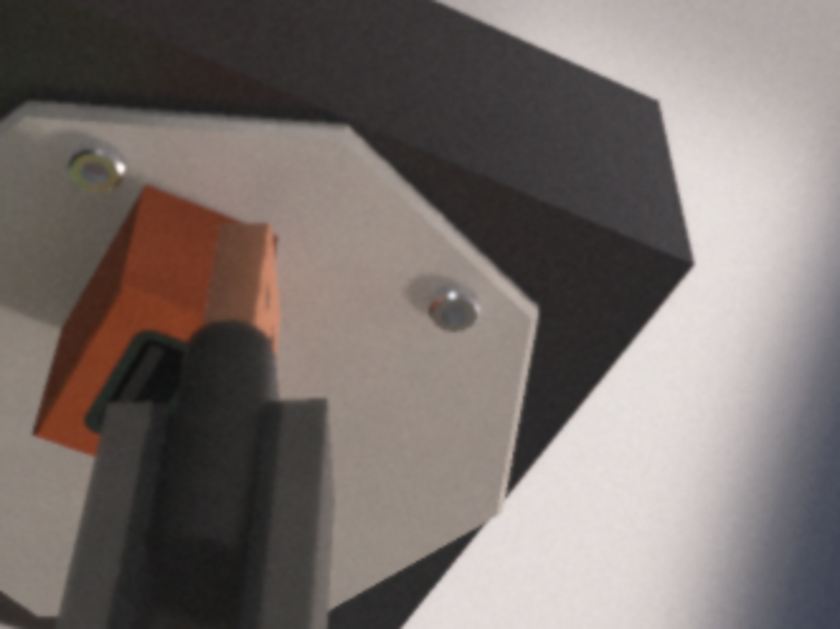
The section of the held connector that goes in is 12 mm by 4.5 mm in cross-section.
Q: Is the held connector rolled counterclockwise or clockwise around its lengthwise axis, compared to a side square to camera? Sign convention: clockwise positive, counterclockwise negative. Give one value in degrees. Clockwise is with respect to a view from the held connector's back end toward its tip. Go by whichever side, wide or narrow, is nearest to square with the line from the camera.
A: -11

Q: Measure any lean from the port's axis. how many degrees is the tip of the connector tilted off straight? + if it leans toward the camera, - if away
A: +2°

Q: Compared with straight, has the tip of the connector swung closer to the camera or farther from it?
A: closer

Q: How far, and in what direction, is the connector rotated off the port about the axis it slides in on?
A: 29 degrees counterclockwise

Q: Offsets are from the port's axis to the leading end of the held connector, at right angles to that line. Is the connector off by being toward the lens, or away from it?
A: Toward the lens, 18.3 mm.

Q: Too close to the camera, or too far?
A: Too close.

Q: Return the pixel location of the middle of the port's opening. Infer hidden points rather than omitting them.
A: [145, 390]

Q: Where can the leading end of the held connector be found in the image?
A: [251, 270]

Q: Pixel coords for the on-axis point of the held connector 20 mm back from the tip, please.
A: [222, 459]

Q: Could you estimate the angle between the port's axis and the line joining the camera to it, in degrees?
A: 48
